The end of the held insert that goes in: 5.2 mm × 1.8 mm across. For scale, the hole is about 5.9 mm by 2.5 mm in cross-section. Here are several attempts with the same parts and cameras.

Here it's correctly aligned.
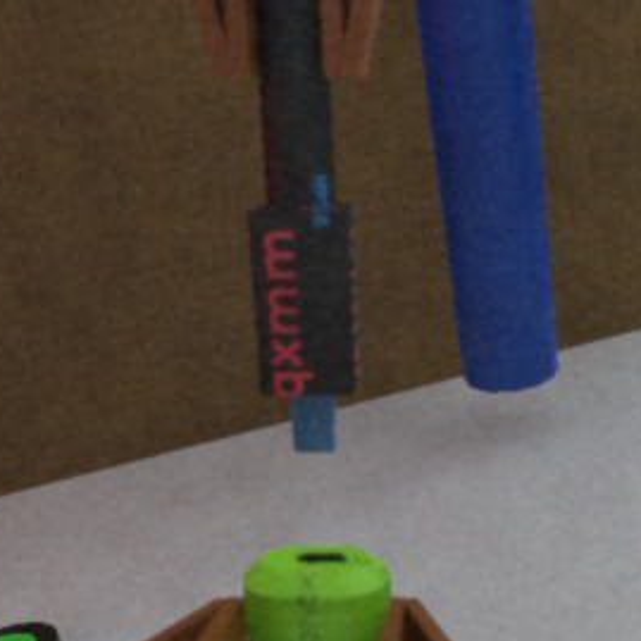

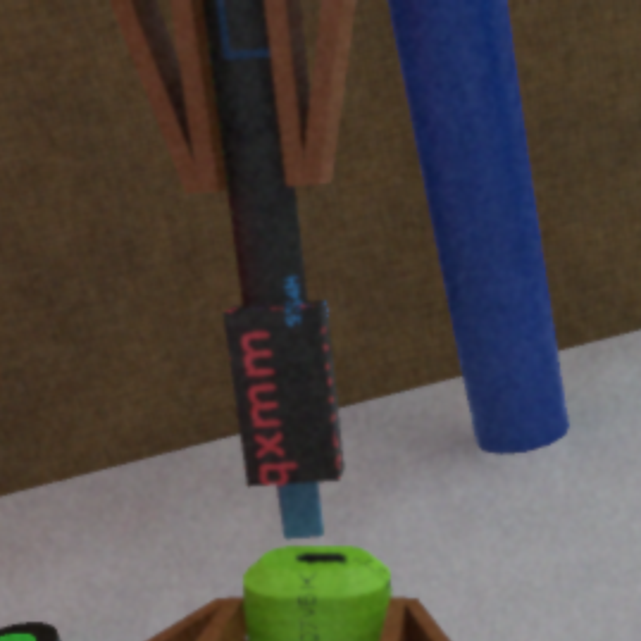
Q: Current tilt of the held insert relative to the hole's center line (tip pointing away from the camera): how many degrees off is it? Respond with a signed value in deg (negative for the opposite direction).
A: -4

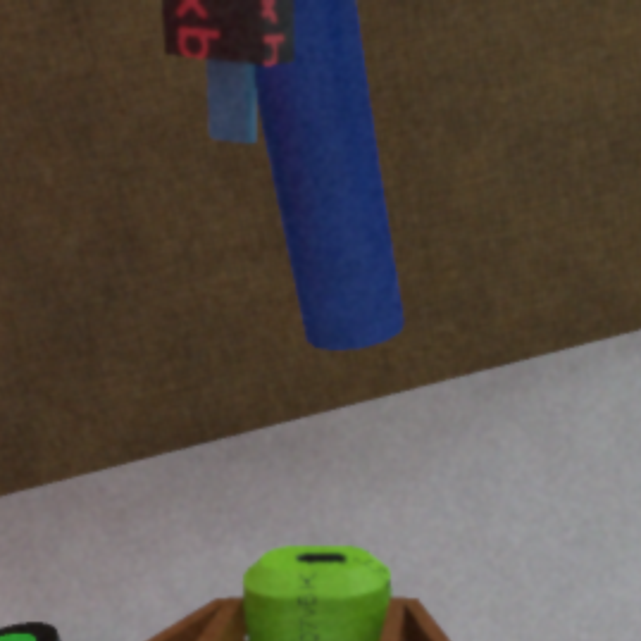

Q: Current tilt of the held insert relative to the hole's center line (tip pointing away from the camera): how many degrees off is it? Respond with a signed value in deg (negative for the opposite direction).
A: 6

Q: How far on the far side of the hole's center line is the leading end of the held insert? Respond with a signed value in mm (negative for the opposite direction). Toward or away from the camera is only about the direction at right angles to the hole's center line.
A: -6.3

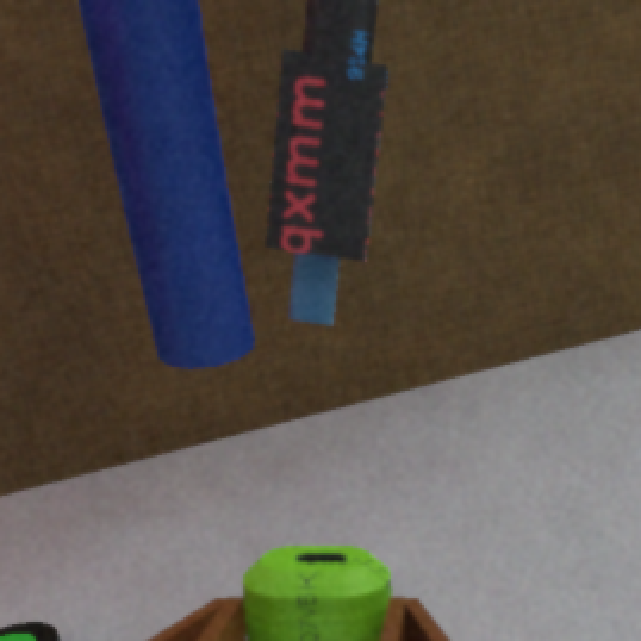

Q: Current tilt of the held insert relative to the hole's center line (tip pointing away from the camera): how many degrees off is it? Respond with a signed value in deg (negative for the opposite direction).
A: -7

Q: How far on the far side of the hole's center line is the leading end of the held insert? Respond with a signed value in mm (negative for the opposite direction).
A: 1.7

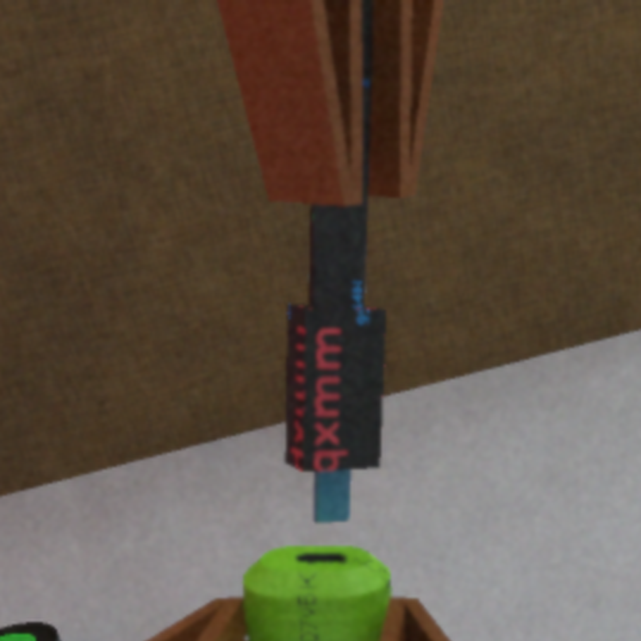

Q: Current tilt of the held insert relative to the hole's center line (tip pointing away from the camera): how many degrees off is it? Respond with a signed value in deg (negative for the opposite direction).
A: -6

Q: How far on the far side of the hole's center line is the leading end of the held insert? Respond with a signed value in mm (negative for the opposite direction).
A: 11.2

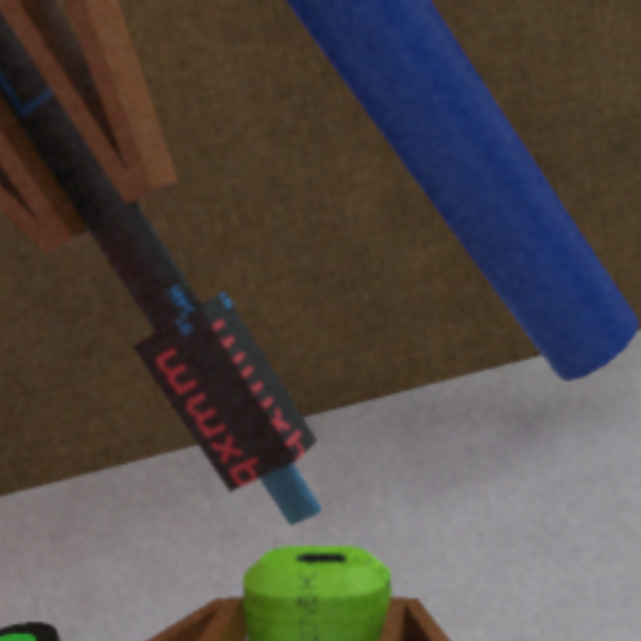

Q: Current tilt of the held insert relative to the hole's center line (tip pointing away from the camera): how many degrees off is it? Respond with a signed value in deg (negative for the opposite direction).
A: -6

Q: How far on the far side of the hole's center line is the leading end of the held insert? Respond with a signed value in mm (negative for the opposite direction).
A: 1.5

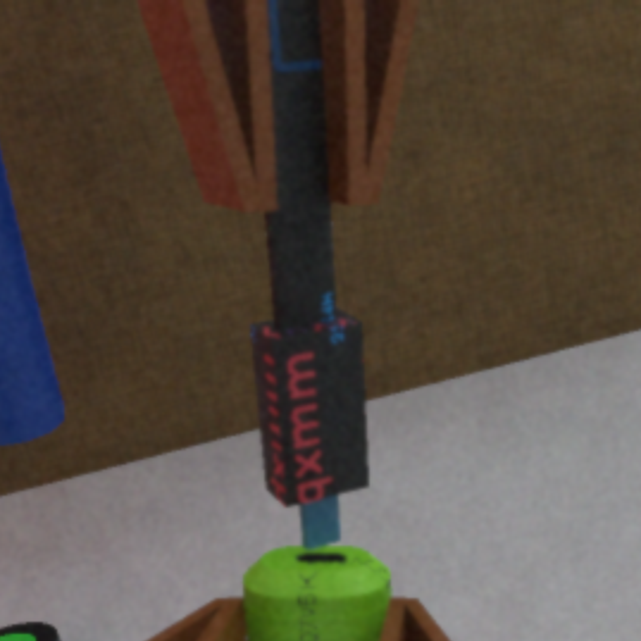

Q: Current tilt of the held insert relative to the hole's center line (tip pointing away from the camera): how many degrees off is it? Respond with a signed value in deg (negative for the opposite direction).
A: 6

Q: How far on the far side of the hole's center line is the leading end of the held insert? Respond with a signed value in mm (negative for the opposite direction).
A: -0.1
